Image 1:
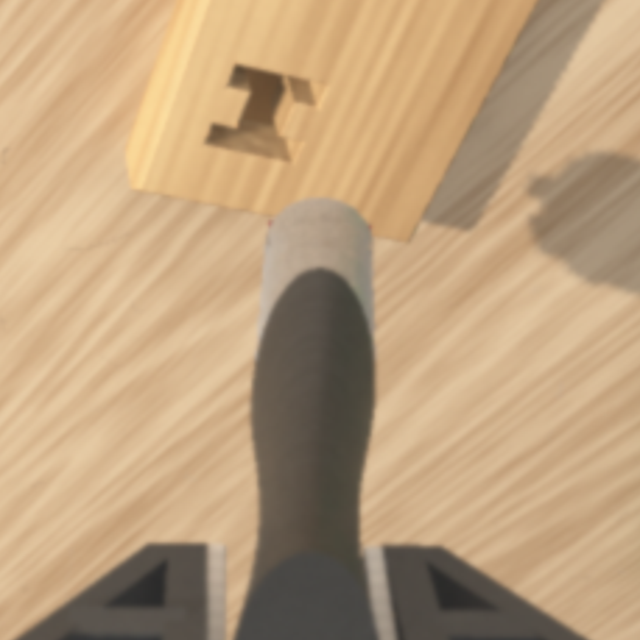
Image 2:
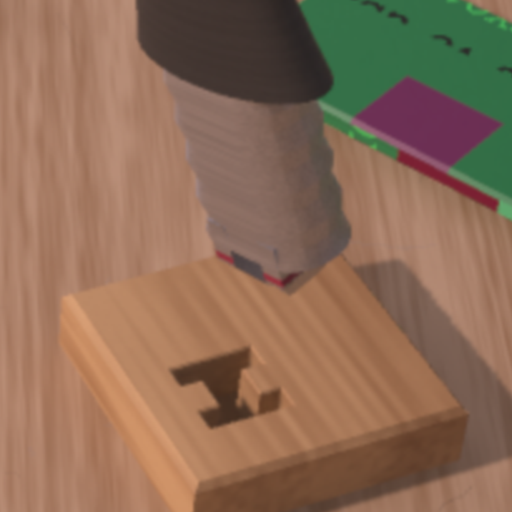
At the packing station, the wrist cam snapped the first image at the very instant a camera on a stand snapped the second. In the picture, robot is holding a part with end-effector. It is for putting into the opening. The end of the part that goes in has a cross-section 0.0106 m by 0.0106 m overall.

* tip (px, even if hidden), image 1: [318, 249]
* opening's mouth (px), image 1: [265, 116]
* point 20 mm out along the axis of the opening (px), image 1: [293, 232]
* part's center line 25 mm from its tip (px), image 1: [313, 371]
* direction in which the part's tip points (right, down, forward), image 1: [0.07, -0.63, 0.77]
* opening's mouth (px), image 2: [231, 386]
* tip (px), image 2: [290, 276]
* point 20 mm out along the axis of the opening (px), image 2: [247, 258]
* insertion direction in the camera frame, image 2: [0.00, 0.71, 0.70]
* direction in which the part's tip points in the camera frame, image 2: [0.29, 0.72, 0.63]
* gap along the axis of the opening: 18.3 mm
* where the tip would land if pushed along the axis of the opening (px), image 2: [274, 393]
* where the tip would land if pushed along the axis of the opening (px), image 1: [291, 144]
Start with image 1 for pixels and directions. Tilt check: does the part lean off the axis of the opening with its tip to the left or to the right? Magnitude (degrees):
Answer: 7 degrees right
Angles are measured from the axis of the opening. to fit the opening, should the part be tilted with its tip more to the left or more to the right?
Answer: left
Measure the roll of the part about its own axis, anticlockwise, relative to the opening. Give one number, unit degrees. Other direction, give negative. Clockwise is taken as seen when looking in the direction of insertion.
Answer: 18
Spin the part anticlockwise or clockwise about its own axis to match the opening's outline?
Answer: clockwise
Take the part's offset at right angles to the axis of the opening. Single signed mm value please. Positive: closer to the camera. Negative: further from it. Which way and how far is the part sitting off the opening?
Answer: -4.7
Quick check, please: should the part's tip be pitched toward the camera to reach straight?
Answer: Yes
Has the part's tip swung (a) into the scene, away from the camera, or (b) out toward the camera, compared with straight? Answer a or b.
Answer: a
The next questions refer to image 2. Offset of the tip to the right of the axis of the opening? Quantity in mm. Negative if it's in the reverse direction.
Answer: 5.1
